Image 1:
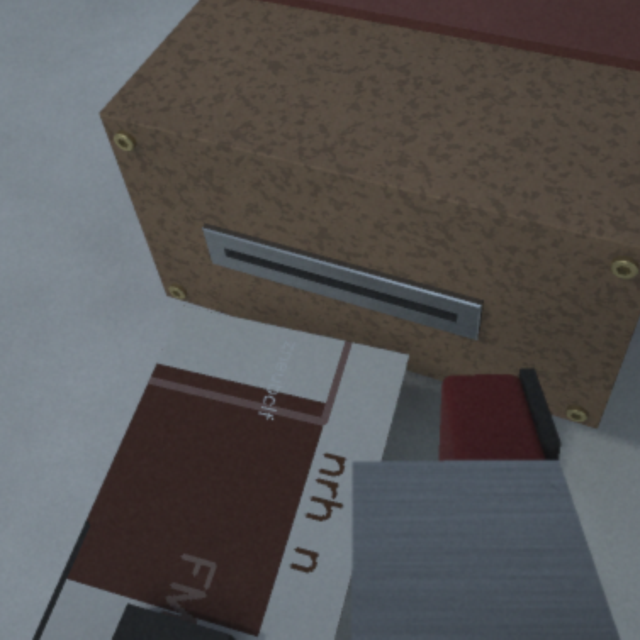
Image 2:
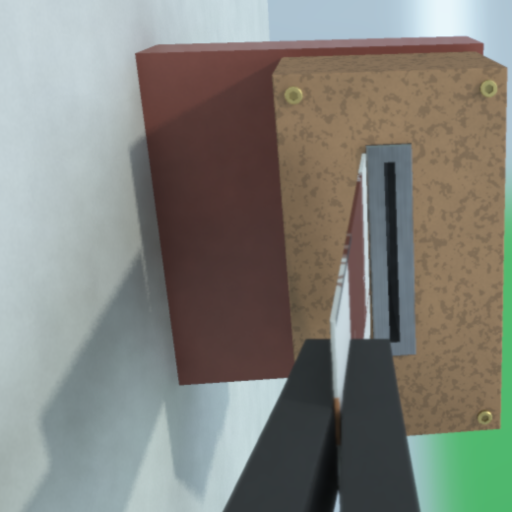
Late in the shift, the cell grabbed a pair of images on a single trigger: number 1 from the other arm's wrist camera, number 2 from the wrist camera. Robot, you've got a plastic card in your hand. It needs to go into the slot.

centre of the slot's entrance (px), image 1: (335, 283)
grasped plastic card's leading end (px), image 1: (292, 329)
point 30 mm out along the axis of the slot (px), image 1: (279, 394)
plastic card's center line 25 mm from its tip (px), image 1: (256, 432)
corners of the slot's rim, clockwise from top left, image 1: (223, 247), (457, 314), (456, 322), (225, 256)
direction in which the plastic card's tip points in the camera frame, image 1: [0.27, -0.80, 0.54]
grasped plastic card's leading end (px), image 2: (366, 246)
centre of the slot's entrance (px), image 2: (392, 255)
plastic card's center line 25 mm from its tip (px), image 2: (360, 289)
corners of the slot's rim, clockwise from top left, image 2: (383, 162), (395, 161), (400, 342), (389, 342)
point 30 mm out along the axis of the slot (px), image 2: (401, 295)
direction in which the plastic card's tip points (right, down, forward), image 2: [0.00, -0.41, 0.91]
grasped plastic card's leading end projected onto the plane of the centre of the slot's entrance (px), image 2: (364, 234)
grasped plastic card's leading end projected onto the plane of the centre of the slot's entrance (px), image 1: (310, 296)

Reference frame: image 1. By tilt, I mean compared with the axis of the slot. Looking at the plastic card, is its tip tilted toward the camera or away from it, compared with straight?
toward

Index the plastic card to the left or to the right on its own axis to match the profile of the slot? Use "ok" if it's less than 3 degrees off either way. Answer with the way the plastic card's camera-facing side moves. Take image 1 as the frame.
ok

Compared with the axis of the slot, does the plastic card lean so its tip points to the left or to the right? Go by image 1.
left

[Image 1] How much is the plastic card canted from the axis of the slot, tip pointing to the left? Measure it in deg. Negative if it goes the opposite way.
7

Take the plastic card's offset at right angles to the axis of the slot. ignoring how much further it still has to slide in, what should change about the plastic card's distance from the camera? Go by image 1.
make it closer

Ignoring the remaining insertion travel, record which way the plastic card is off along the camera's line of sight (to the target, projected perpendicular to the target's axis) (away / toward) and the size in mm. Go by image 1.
Away, 9.7 mm
